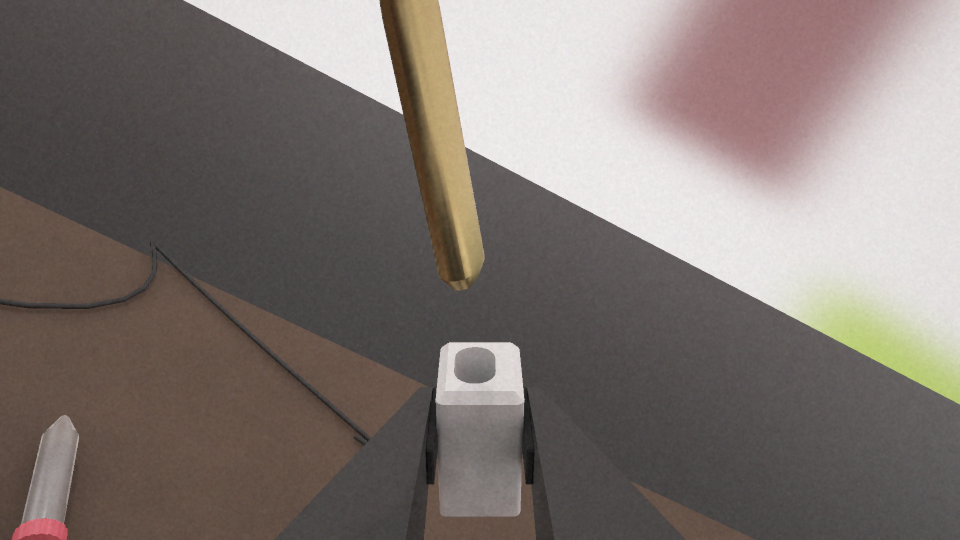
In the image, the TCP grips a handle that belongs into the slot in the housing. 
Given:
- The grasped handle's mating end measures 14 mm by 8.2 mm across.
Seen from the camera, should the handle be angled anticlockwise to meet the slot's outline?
Yes
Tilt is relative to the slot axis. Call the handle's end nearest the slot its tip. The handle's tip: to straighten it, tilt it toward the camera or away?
Toward, by 2.6°.
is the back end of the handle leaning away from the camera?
no
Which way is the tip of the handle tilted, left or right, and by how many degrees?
Right, 9.3 degrees
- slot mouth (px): x=475, y=364
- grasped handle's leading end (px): x=465, y=280
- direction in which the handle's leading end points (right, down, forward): [0.16, 0.87, 0.47]
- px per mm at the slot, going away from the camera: 2.3
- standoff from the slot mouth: 23.0 mm
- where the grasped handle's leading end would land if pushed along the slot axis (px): x=466, y=364
